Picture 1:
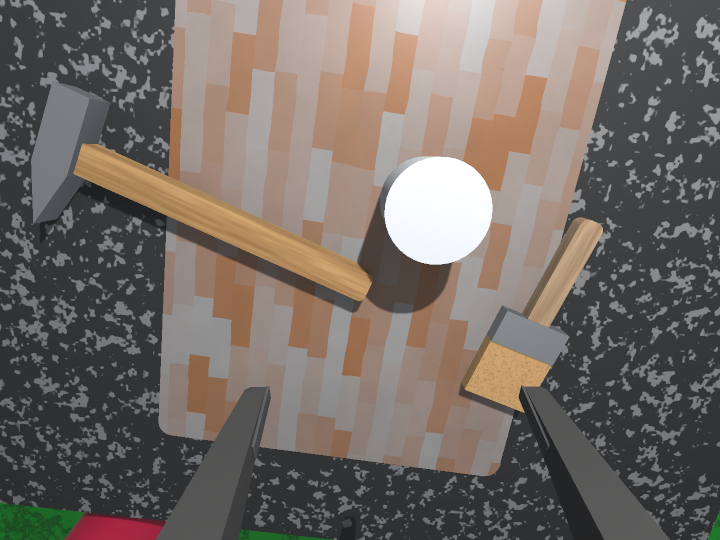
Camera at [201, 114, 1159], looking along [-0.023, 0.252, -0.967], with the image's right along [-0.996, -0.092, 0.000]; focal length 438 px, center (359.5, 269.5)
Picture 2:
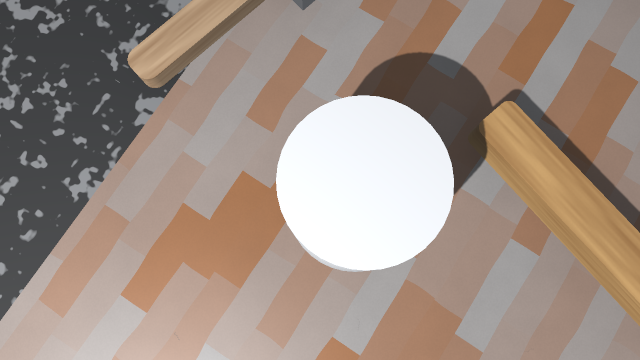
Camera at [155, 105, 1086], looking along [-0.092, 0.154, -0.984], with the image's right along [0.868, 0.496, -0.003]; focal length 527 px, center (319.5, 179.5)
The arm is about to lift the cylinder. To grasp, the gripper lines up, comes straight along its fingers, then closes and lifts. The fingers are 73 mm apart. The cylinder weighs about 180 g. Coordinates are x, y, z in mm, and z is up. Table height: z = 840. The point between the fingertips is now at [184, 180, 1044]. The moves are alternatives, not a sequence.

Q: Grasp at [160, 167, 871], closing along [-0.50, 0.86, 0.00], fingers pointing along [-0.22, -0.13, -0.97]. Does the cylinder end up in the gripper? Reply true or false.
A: false

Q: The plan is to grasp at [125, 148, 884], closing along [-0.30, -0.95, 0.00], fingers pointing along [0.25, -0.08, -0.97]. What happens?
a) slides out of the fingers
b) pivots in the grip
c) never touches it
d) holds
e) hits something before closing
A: a

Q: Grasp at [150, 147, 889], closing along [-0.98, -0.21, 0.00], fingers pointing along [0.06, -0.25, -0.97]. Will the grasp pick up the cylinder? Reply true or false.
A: true

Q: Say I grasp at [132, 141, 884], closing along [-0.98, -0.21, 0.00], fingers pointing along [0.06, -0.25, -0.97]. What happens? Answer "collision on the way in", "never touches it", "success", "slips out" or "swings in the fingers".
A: collision on the way in

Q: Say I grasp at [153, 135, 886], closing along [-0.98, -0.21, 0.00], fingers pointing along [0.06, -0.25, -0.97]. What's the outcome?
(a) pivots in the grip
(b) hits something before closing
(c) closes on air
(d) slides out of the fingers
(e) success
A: e

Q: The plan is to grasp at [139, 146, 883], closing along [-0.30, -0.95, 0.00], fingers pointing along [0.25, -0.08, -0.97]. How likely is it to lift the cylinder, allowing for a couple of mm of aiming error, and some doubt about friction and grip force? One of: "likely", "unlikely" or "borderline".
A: borderline

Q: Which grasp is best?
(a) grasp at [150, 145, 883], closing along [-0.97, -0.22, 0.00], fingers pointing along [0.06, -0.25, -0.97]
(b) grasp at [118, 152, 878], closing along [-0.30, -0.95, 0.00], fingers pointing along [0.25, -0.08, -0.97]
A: (a)

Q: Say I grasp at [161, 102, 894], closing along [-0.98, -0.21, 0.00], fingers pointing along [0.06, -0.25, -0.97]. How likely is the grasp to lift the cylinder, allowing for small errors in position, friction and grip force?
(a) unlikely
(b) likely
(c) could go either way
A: a

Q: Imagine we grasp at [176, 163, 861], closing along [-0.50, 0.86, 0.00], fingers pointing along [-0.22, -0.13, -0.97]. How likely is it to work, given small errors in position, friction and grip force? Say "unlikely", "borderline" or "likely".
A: unlikely

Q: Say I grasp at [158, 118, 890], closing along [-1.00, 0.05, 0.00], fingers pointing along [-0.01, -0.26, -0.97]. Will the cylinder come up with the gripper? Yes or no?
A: No
